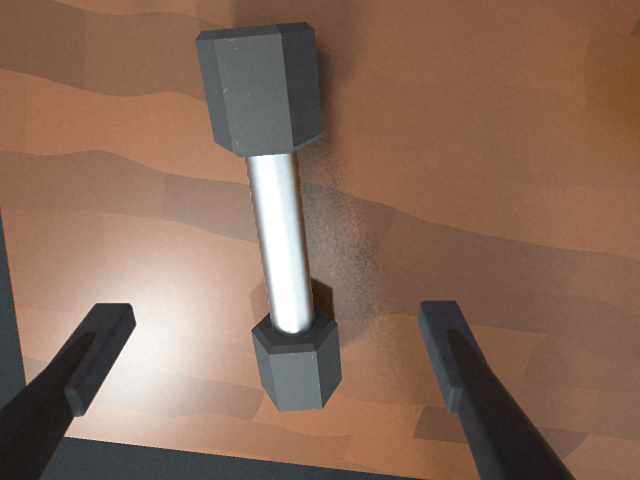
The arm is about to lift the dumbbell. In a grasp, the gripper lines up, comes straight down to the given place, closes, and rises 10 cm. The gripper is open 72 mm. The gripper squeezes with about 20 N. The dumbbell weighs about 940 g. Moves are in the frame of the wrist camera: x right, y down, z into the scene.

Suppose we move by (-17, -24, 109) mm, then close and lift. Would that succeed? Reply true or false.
true

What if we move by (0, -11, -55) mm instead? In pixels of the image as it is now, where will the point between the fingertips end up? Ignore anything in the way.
(234, 299)

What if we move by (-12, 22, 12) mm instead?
(240, 384)

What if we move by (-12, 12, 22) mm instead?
(244, 338)

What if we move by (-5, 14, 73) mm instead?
(281, 315)

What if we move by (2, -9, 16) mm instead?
(287, 273)

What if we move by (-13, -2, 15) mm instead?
(236, 295)

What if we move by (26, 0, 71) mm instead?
(357, 284)
